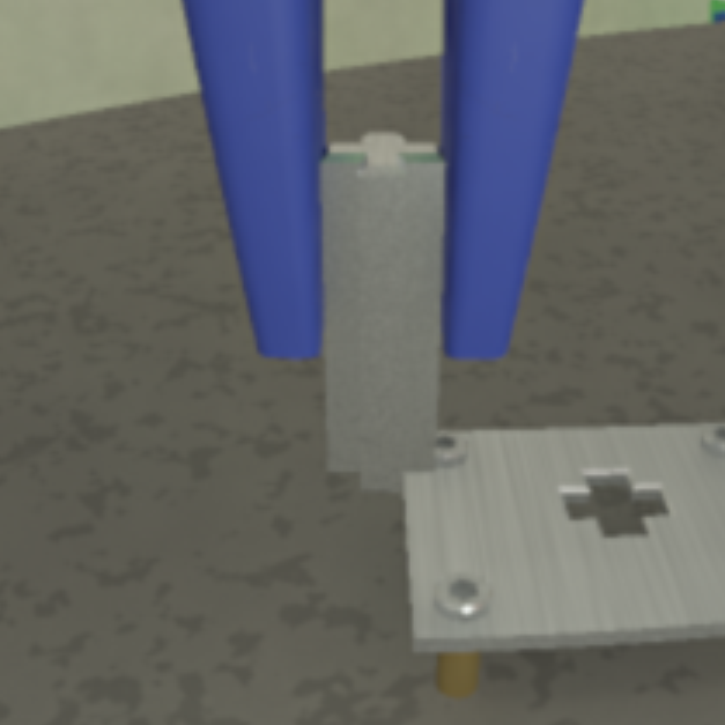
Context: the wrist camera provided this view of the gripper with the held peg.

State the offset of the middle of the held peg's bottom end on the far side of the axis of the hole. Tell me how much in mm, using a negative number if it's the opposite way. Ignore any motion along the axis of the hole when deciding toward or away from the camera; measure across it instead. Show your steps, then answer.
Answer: Bottom at [381, 466], hole at [616, 501]
Gap along the axis ≈ 12.3 mm
Pushed straight in, it lands at [381, 553]
Its miss has a component of 70.4 px toward the camera
Scale that way ≈ 5.2 px/mm
Offset = 70.4 / 5.2 = 13.5 mm
Final answer: -13.5

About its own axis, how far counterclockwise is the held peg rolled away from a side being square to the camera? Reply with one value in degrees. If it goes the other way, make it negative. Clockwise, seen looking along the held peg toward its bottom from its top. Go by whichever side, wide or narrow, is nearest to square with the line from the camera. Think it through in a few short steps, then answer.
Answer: Across its bottom, its midline runs from [336, 466] to [427, 466]
Square to the camera, that would run from [336, 466] to [427, 466]
So it's rolled about 0°
Final answer: 0

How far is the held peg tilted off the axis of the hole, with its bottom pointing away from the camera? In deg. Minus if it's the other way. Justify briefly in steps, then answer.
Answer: If it were straight, the held peg would be seen about 55° from end-on
It's seen about 55° from end-on
Its top leans 55 - 55 = 0°
Final answer: 0

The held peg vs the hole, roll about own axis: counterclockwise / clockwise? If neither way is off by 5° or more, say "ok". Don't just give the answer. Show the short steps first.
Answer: Across its bottom, its midline runs from [336, 466] to [427, 466]
Matched to the hole, that would run from [336, 466] to [426, 466]
So it's rolled about 2° clockwise
Final answer: ok
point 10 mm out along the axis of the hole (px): [626, 434]
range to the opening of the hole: 13.1 cm
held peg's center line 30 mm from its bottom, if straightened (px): [381, 205]
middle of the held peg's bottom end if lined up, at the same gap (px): [628, 417]
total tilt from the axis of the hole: 1°
